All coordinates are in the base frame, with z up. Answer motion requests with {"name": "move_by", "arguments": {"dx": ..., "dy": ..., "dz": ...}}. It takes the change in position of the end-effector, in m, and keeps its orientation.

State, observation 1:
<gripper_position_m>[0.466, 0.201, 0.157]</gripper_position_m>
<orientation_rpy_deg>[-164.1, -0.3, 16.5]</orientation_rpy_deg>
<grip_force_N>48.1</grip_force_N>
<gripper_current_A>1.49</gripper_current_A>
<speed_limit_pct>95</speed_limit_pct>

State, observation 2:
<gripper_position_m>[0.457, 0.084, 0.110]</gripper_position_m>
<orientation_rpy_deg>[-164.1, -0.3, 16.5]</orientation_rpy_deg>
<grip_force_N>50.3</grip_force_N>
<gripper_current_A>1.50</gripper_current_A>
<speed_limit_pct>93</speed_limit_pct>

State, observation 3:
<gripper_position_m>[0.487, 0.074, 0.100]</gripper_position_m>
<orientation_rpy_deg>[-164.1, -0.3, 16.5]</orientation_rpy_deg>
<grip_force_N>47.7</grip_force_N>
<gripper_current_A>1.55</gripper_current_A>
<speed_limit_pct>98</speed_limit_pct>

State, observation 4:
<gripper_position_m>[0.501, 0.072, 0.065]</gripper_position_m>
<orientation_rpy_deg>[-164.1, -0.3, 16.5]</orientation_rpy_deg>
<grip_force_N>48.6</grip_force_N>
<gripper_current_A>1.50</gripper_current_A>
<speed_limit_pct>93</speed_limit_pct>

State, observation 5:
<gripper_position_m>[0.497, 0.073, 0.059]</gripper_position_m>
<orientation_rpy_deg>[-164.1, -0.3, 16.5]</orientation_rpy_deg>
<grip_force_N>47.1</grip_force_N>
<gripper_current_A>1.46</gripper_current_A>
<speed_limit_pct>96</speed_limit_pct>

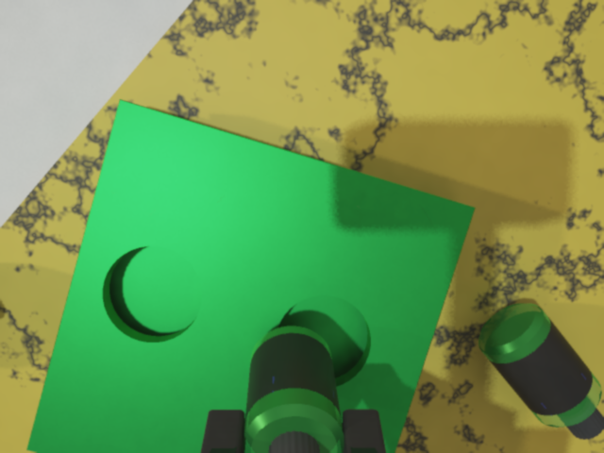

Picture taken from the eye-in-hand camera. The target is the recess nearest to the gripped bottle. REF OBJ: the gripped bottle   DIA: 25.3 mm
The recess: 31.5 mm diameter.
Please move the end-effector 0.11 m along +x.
{"name": "move_by", "arguments": {"dx": 0.110, "dy": 0.000, "dz": 0.000}}
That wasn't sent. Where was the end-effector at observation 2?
[0.457, 0.084, 0.110]
